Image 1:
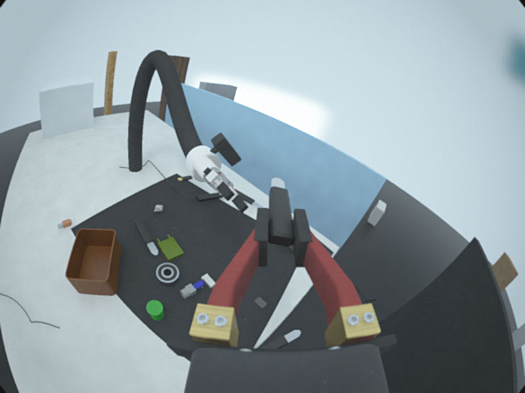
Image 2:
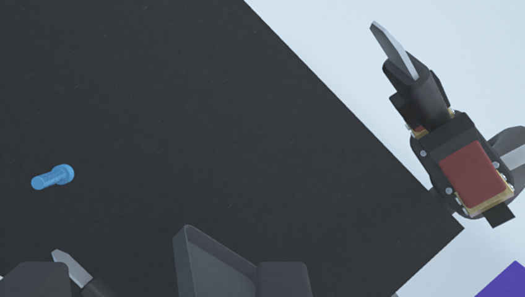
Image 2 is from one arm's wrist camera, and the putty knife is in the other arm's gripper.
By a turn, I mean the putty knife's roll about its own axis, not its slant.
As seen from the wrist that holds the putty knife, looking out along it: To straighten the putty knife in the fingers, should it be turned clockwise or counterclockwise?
Counterclockwise
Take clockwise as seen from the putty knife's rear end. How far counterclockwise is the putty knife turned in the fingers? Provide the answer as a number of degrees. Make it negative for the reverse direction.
-12
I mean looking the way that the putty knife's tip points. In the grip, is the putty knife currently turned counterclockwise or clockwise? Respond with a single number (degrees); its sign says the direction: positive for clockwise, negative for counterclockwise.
12
